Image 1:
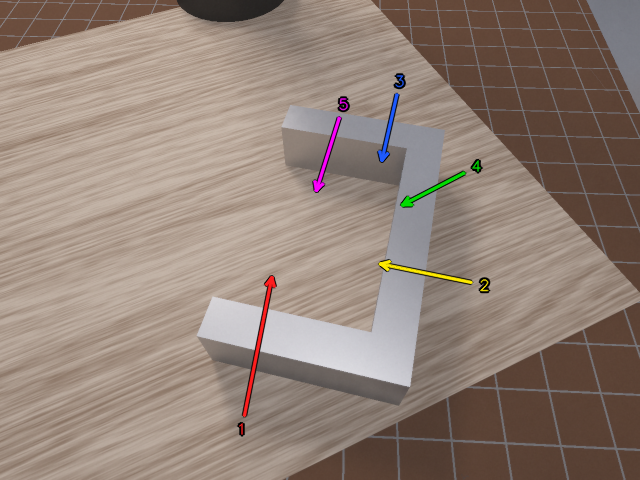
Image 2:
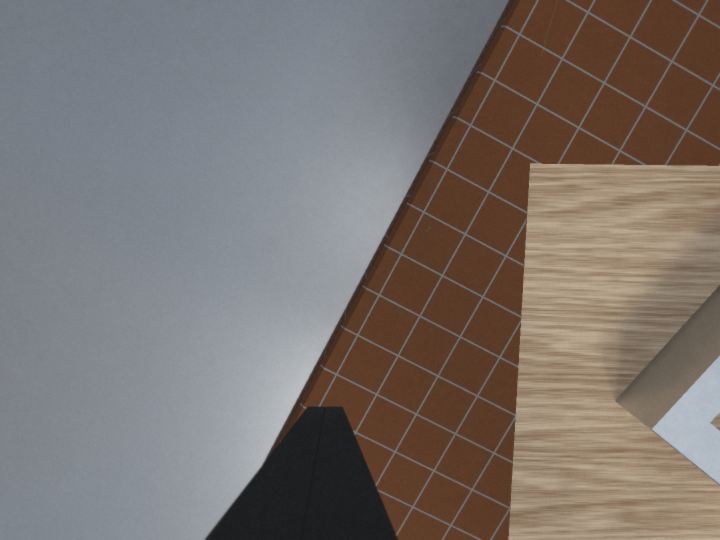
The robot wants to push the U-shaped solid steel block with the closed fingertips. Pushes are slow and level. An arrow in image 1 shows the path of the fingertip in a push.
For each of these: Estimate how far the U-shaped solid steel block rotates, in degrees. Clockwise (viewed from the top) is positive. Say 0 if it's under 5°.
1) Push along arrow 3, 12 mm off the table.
0
